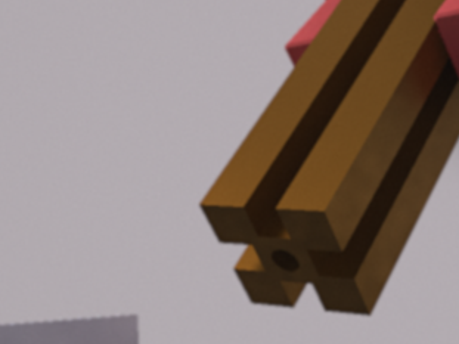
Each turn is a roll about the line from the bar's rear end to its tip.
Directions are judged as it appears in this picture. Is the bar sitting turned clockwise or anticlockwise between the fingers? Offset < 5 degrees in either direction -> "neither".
clockwise
